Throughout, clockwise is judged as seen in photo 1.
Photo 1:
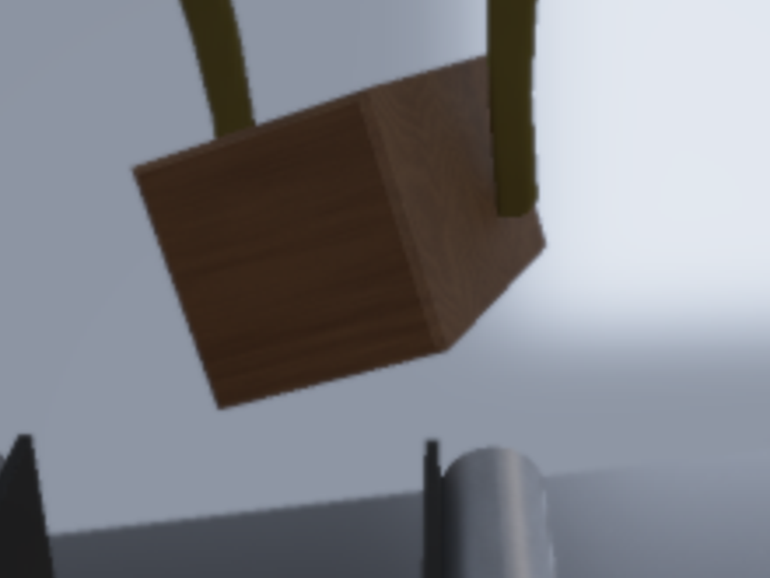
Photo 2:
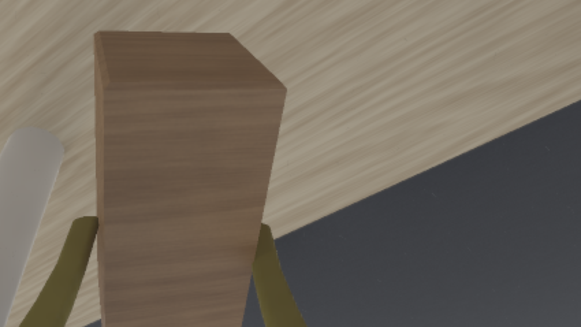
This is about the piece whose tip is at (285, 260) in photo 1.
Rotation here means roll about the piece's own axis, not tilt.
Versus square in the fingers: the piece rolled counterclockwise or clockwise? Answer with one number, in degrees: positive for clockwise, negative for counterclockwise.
-13
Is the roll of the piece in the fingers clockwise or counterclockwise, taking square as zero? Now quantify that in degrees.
Counterclockwise, 13°
